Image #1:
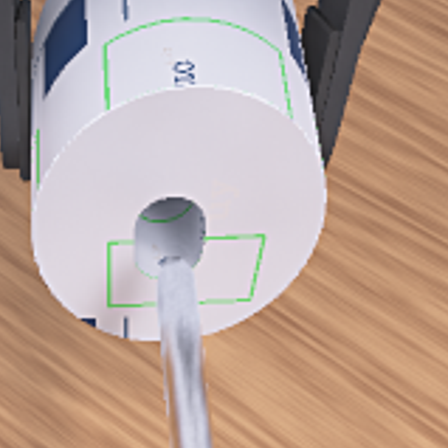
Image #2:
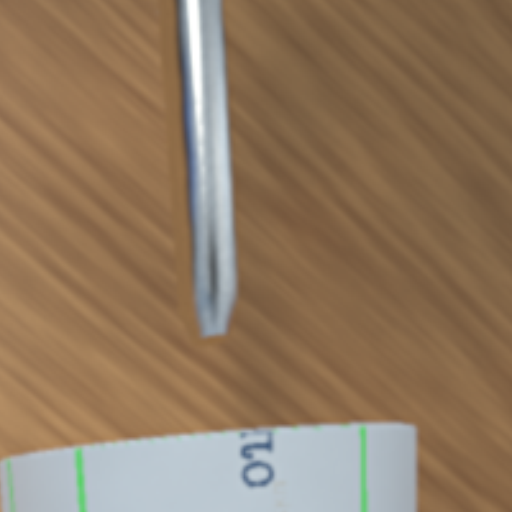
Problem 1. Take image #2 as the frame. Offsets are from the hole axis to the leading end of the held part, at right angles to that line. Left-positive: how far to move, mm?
1.4 mm

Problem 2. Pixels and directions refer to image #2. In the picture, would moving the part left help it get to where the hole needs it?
Yes

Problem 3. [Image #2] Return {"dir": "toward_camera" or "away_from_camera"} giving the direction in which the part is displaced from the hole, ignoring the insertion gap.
{"dir": "toward_camera"}

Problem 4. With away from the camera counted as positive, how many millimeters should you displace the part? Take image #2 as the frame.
4.6 mm
